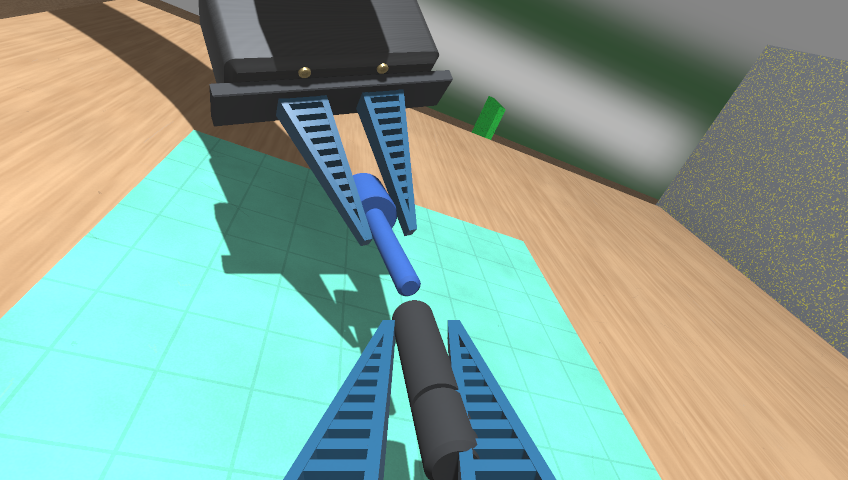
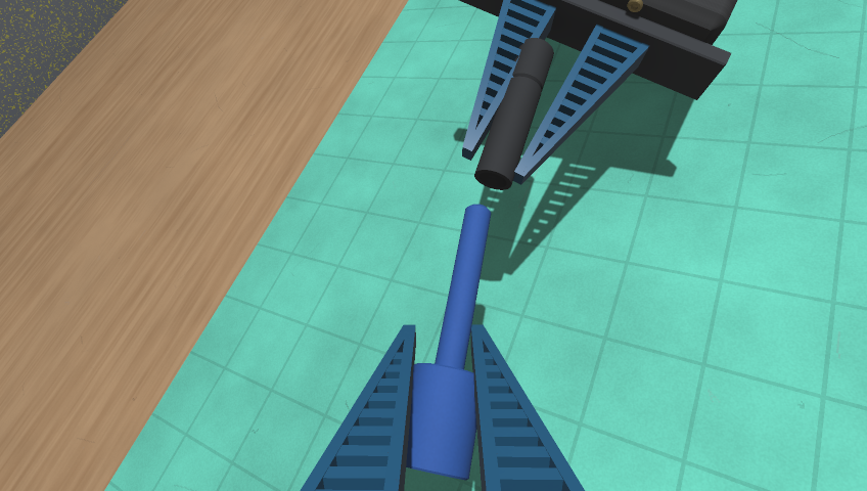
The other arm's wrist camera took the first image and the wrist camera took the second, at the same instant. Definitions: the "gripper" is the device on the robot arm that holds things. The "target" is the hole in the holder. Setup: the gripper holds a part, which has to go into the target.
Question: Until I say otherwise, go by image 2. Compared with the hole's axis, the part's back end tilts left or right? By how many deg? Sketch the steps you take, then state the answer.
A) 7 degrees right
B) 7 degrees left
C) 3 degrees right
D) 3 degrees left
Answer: Tip at (478, 208)
50 mm back along its center line: (449, 365)
If it were straight, that would be at (426, 361)
The difference has a component of 22.6 px right
At about 3.55 px/mm, that's 22.6 / 3.55 = 6.4 mm
Its back end leans asin(6.4 / 50) = 7° that way, so its tip points left
Answer: A

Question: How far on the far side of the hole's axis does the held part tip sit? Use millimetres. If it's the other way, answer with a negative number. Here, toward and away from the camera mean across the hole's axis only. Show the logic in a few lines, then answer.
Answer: Image 2: tip at (478, 208), hole at (492, 180)
Image 1: tip at (409, 288), hole at (412, 318)
Let g be the gap along the axis, d the offset away from image 2's camera, and s the offset to the right in image 2
s ≈ -1.4 mm
In image 2 it looks 9.8 mm out along the axis: 0.9 g + 0.44 d = 9.8
In image 1 it looks 9.5 mm out along the axis: 0.57 g - 0.81 d + 0.13 s = 9.5
Solving: g = 12.4 mm, d = -3.2 mm
Answer: -3.2

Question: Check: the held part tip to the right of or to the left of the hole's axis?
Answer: Left
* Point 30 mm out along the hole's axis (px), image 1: (399, 272)
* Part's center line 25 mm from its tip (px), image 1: (390, 250)
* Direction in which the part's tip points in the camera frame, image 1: [0.31, 0.48, -0.82]
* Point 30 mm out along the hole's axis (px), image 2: (464, 262)
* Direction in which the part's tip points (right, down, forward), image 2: [0.20, -0.90, 0.40]
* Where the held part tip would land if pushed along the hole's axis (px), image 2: (490, 174)
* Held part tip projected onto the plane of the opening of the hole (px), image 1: (416, 308)

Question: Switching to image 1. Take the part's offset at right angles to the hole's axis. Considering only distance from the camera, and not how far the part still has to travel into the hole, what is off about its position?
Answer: It is too close to the camera
